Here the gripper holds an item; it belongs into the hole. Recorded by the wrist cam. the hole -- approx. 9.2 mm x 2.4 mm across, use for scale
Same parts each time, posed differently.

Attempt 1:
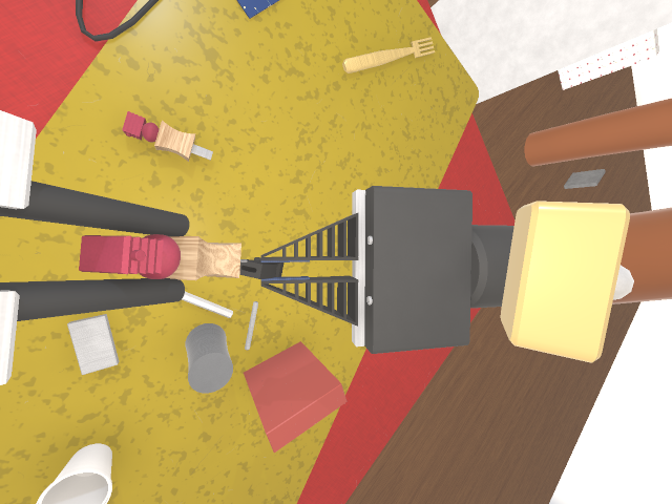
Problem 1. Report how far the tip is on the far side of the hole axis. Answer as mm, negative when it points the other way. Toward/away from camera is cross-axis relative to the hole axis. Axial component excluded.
-0.6
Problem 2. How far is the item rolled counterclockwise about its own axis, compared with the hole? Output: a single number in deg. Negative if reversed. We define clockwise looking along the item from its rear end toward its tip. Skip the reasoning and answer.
9
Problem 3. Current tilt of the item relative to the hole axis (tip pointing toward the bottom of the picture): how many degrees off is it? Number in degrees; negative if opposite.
1
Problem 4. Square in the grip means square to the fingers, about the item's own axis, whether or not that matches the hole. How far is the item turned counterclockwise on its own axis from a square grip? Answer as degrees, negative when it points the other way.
0
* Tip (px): [240, 260]
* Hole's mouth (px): [248, 269]
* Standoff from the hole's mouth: 8.3 mm

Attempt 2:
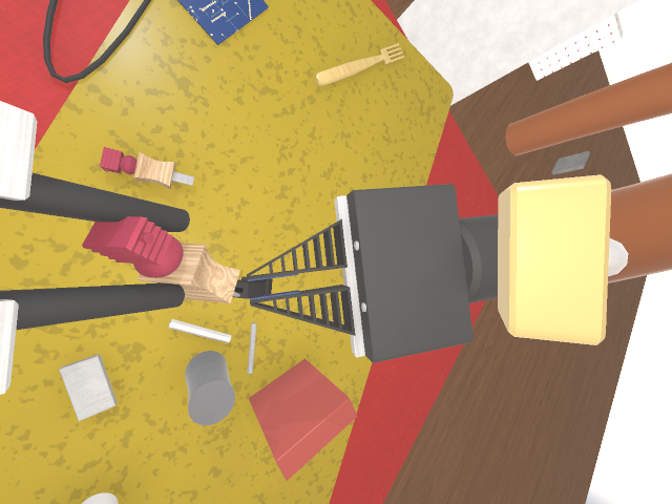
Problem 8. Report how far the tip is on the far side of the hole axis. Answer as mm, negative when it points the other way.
-2.7
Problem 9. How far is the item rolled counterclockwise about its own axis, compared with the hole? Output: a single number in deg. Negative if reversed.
1
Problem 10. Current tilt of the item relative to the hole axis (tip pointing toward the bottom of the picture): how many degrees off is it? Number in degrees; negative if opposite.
21
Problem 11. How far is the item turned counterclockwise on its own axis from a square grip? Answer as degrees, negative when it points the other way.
-1
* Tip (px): [233, 295]
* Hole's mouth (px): [234, 289]
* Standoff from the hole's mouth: 5.8 mm

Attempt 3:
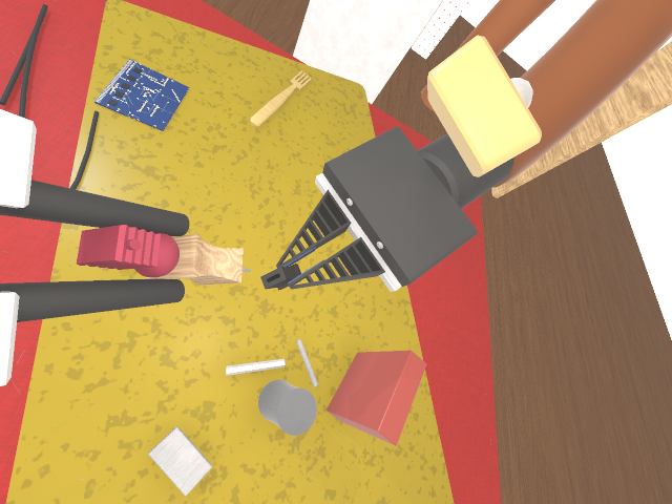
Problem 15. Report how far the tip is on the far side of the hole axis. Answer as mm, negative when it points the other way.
1.6
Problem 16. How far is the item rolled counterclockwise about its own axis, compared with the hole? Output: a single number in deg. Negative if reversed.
-21
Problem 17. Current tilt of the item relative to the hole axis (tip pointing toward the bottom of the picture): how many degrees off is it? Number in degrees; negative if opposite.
7
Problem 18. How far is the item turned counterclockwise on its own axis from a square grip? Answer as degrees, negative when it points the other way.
6
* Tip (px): [244, 270]
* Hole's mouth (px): [273, 278]
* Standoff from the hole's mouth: 26.5 mm

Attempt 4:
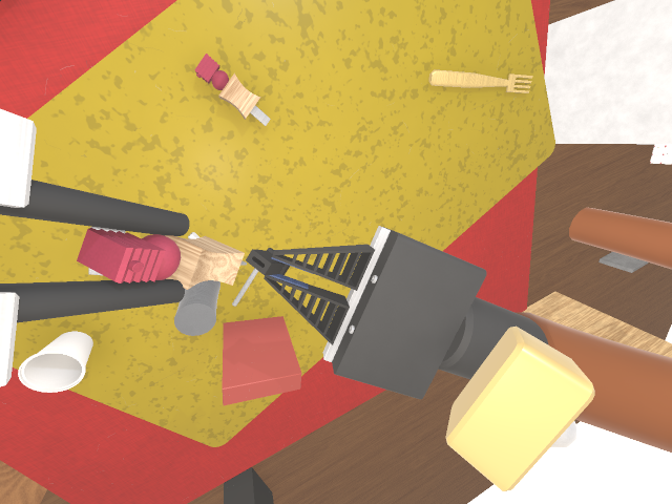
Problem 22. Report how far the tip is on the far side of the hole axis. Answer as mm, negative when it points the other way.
-1.4
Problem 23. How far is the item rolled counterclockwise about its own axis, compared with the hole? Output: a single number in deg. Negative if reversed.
13
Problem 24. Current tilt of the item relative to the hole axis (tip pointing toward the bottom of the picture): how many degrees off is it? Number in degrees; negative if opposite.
1
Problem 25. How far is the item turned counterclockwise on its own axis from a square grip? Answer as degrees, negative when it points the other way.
-19
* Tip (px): [240, 261]
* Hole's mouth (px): [258, 262]
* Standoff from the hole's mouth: 18.5 mm

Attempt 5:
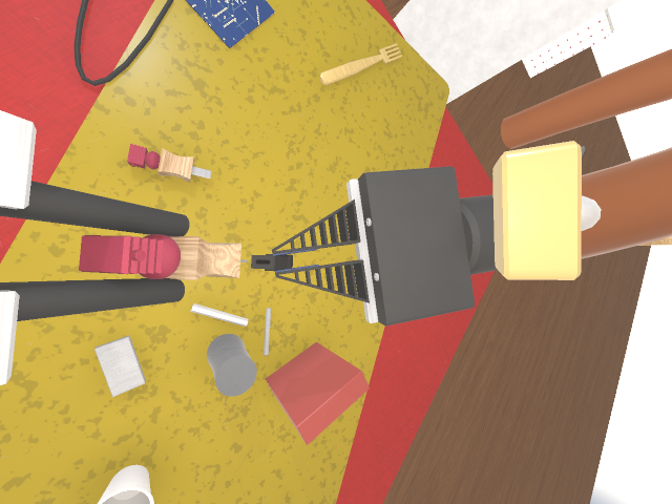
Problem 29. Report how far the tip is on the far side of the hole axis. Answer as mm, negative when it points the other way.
0.0
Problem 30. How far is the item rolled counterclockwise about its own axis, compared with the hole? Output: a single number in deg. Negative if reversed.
0
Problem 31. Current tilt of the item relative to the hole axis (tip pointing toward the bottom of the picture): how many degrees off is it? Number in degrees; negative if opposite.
0
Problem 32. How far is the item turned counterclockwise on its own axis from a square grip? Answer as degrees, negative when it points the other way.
0
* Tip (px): [240, 260]
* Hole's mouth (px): [262, 262]
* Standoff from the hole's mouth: 21.7 mm

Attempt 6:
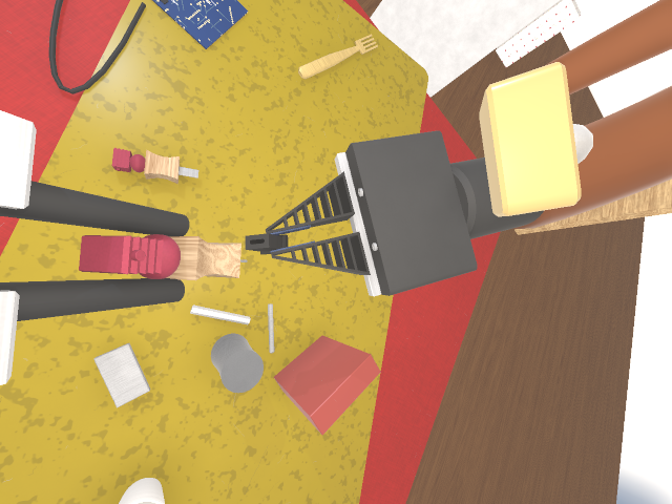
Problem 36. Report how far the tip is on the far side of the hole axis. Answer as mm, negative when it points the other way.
-2.4
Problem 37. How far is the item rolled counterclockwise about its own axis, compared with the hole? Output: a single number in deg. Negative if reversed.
-6
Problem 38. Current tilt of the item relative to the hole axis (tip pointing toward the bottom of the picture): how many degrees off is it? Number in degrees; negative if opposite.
0
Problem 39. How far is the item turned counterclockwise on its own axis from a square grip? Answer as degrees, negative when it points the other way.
0
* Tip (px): [240, 260]
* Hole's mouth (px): [256, 241]
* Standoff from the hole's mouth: 16.7 mm
